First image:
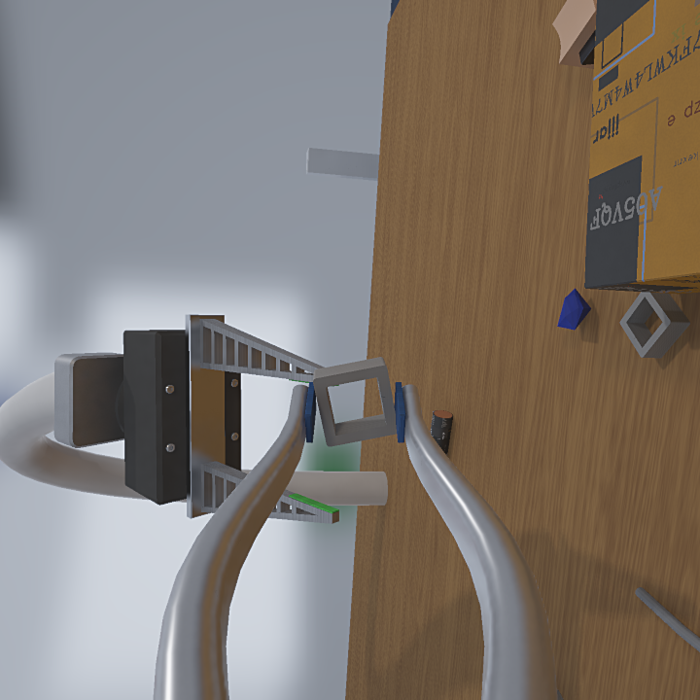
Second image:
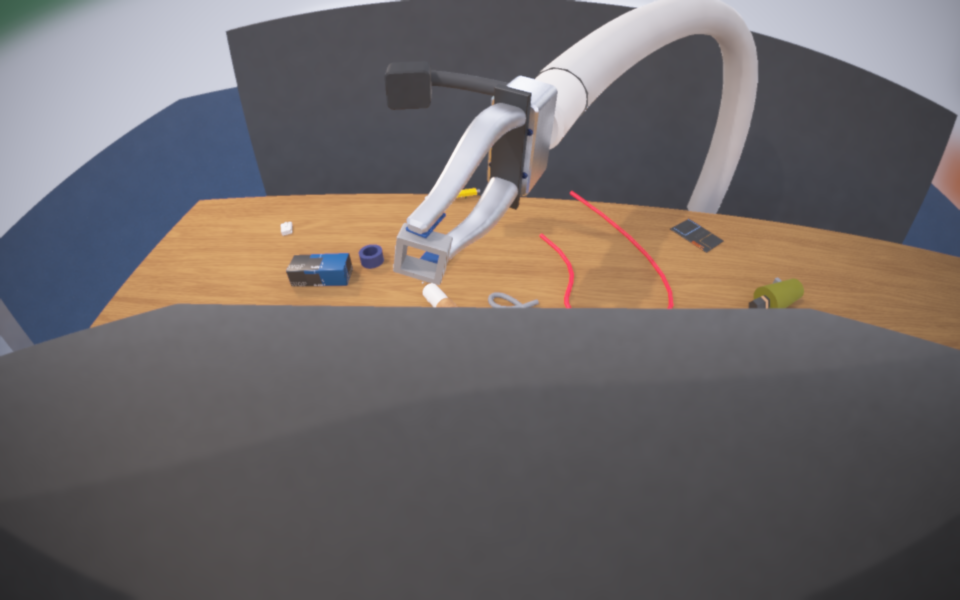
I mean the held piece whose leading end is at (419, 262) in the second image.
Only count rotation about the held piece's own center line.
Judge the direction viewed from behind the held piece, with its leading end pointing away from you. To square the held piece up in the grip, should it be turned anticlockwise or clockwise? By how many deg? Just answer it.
11° clockwise
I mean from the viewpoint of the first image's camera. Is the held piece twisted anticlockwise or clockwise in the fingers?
Anticlockwise
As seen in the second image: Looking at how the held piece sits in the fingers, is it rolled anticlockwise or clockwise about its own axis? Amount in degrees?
11° clockwise
